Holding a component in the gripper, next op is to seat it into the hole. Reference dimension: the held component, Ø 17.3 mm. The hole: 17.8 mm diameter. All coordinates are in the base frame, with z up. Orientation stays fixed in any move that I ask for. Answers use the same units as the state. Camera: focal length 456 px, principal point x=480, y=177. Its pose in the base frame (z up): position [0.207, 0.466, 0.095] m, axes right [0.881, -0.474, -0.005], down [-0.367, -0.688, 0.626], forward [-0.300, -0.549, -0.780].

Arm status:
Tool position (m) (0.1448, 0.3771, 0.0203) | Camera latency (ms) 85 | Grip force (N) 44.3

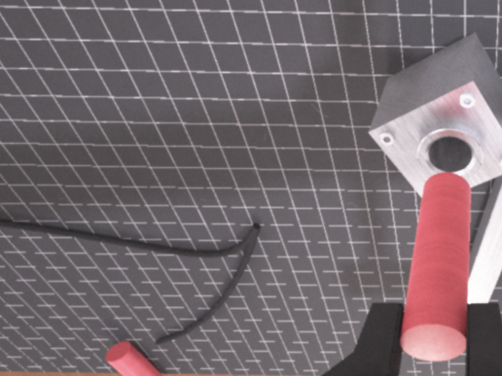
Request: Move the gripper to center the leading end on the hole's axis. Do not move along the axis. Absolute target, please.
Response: (0.1447, 0.3772, 0.0203)

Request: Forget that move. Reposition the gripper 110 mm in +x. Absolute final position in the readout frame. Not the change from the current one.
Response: (0.2548, 0.3771, 0.0203)

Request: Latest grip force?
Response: 44.3 N
